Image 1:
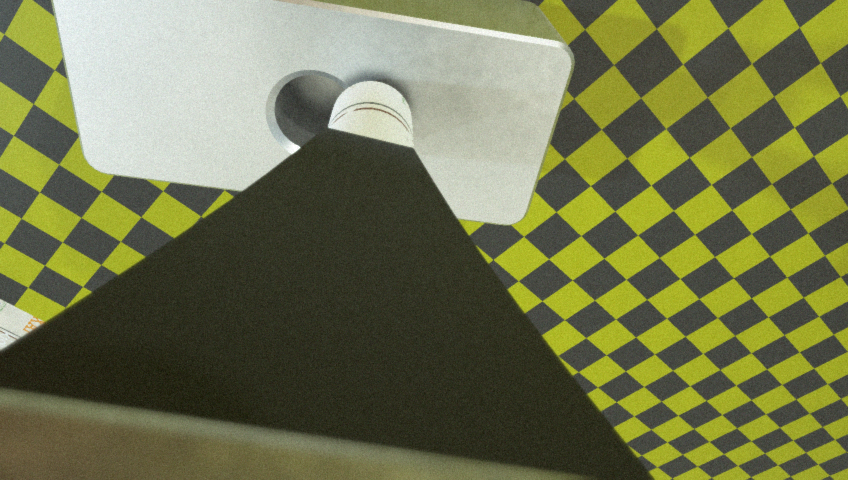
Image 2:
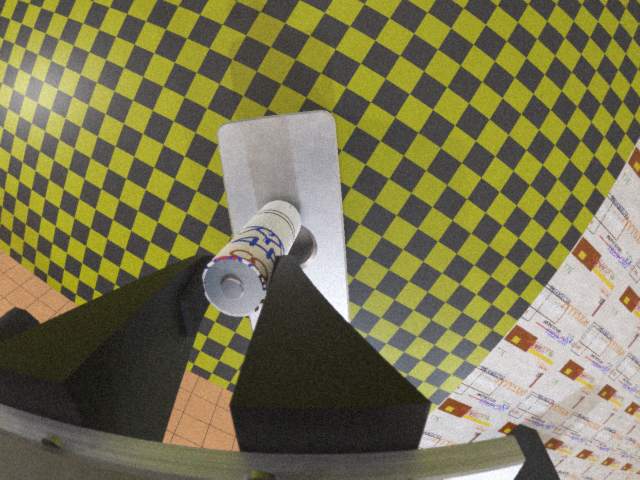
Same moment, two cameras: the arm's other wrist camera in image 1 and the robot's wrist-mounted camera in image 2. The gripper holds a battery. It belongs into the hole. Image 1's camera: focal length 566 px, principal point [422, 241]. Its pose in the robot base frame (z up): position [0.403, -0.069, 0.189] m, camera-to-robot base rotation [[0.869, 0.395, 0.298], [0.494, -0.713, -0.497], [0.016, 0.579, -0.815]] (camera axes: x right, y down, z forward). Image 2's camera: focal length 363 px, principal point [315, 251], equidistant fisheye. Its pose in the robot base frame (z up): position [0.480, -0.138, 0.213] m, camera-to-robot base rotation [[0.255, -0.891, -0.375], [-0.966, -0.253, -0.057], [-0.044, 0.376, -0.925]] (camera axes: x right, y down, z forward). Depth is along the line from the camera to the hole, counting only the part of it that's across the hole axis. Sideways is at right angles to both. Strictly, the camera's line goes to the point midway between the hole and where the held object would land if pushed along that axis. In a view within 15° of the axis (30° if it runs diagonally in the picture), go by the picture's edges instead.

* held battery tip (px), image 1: [371, 120]
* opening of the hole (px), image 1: [314, 117]
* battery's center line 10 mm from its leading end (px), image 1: [370, 134]
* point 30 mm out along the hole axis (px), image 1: [296, 170]
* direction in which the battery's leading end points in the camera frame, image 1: [-0.04, -0.52, 0.85]
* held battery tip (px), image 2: [279, 221]
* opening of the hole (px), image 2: [291, 247]
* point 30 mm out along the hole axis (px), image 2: [284, 273]
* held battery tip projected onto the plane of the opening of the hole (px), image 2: [280, 218]
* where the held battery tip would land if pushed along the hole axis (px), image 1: [372, 114]
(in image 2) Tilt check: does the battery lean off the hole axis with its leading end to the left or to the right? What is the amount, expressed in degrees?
4° right
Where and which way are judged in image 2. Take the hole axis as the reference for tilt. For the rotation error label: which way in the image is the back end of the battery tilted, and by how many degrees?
Left, 4°
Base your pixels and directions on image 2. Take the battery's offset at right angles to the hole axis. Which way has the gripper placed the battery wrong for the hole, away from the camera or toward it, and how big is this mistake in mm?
Toward the camera, 12.4 mm.
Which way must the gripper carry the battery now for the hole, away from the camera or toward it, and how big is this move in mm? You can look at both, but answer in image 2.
Away from the camera, 12.4 mm.
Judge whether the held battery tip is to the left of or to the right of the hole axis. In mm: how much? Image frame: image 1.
14.8 mm right
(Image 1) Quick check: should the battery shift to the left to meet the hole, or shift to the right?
It should shift to the left.
